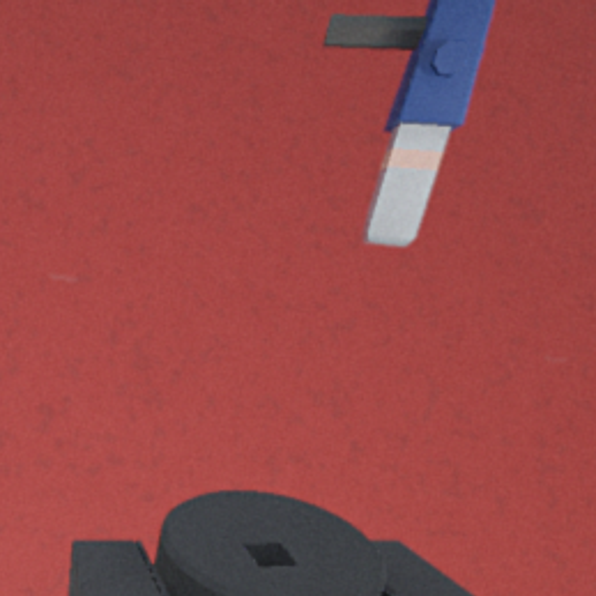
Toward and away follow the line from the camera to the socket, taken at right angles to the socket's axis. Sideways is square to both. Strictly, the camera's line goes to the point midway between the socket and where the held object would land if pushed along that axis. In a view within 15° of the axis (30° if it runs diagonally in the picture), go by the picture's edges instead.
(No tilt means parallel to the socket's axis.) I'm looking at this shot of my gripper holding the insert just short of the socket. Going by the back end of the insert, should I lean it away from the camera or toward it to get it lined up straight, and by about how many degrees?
Toward the camera, 12°

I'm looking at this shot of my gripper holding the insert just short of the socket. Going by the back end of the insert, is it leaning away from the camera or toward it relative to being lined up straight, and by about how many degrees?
Away from the camera, 12°

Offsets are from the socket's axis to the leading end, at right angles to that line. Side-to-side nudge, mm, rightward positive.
-1.7 mm

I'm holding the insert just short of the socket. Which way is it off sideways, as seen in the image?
Right.

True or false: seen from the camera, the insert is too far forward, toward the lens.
False

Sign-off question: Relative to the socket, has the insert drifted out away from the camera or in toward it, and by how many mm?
Out away from the camera, 15.1 mm

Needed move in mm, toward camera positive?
15.1 mm
